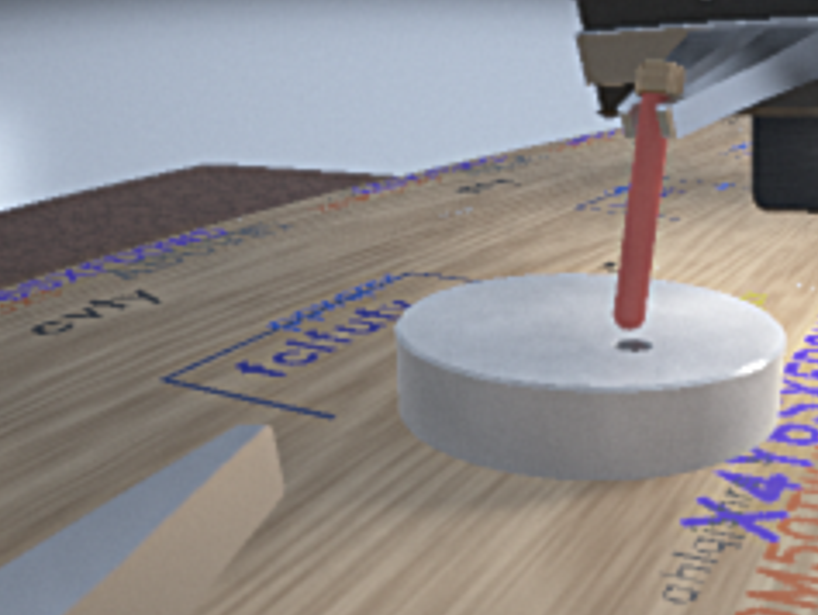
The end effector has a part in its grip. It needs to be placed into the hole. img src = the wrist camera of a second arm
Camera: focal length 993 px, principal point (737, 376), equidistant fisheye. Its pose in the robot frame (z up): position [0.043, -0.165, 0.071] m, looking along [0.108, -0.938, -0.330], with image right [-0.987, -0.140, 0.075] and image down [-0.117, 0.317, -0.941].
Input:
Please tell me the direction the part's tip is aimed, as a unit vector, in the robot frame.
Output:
[0.01, 0.31, -0.95]
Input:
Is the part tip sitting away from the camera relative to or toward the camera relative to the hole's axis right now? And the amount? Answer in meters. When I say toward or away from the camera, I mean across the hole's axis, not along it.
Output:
Can't tell exactly from this view: somewhere between 0.011 m toward and 0.000 m. I'd look again from closer, or from another side.
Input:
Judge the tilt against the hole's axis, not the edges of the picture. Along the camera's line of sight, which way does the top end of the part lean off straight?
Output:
Away from the camera
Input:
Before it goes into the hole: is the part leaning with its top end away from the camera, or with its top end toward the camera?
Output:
away
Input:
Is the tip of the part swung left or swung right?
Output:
It's swung left.
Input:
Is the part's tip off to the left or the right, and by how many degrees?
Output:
The left, 4.4°
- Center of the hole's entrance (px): (632, 345)
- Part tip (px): (627, 330)
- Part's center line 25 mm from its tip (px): (641, 219)
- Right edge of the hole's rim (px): (651, 345)
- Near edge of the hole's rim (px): (632, 350)
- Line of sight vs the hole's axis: 72.2 degrees
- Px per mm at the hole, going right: 4.4
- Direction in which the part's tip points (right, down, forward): [-0.12, 0.99, 0.03]
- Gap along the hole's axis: 0.004 m
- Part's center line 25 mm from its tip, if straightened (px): (632, 220)
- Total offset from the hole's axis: 0.002 m
